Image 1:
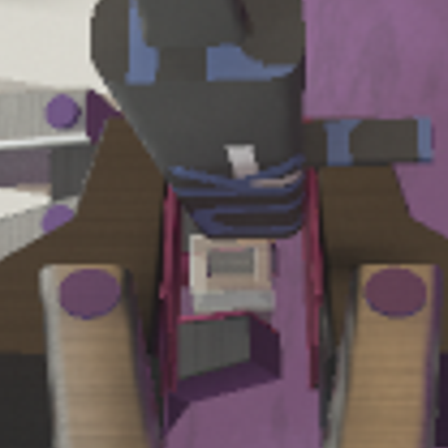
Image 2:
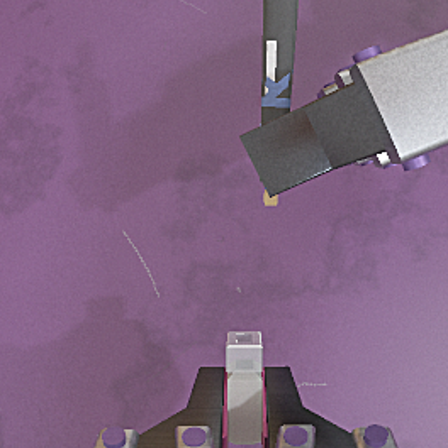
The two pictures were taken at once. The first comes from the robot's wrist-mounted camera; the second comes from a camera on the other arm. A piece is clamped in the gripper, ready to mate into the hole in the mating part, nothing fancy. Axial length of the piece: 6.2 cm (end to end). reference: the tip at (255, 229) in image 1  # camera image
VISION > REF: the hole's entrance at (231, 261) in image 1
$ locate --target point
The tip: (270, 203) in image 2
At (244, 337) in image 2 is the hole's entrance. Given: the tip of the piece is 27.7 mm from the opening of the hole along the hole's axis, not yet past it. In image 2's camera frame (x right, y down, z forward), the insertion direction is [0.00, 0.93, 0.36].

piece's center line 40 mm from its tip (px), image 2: (280, 6)

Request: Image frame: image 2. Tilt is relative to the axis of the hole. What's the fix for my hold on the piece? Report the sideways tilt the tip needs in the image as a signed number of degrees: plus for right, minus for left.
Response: 3°

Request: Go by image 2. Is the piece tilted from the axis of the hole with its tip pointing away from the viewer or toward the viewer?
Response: away

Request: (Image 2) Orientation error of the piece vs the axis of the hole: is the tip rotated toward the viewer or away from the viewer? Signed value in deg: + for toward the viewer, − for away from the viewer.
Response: -5
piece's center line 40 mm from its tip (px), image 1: (206, 64)
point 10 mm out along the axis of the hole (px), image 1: (230, 234)
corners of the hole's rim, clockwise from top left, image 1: (207, 249), (254, 248), (255, 274), (208, 275)
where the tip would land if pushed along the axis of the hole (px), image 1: (253, 306)

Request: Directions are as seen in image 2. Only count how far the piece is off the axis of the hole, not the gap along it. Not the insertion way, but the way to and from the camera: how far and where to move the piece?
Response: 2 mm closer to the camera

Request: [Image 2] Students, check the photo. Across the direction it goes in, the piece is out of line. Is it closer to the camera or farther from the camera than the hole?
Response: Farther

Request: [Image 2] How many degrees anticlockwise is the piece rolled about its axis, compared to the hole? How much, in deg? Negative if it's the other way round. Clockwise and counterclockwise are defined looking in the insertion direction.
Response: -2
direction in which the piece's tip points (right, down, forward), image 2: [-0.04, 0.89, 0.44]
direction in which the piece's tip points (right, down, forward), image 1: [0.04, 0.37, 0.93]
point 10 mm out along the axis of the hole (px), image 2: (243, 291)
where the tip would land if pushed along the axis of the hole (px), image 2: (269, 334)

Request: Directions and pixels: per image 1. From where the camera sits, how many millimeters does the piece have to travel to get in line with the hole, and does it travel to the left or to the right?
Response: 2 mm, to the left

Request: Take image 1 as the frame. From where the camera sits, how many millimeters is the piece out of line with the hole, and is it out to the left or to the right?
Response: 2 mm, to the right
